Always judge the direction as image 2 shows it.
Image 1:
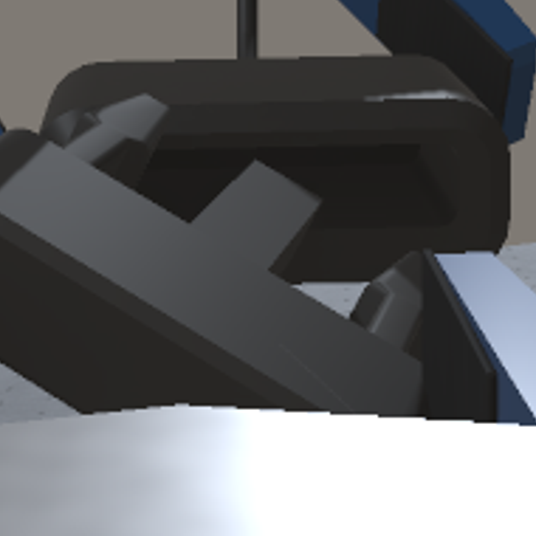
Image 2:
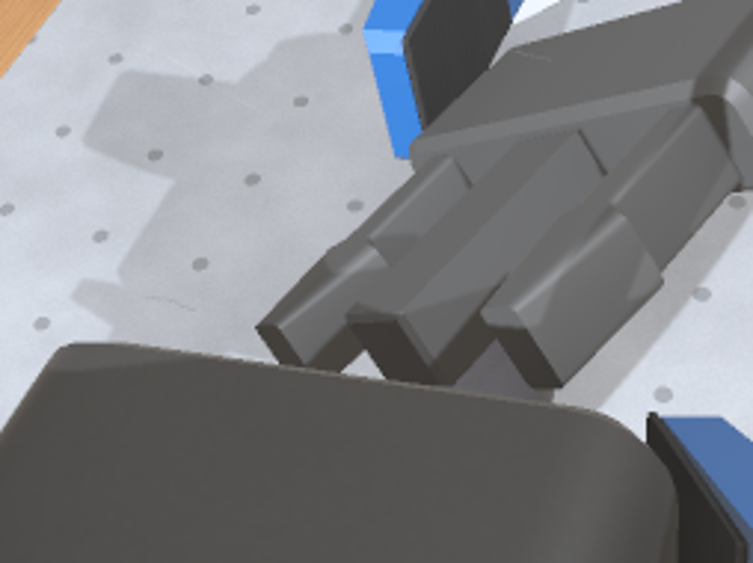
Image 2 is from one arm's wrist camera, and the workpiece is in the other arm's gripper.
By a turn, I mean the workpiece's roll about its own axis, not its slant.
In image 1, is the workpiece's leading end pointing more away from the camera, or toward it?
Away
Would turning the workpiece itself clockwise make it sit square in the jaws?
Yes
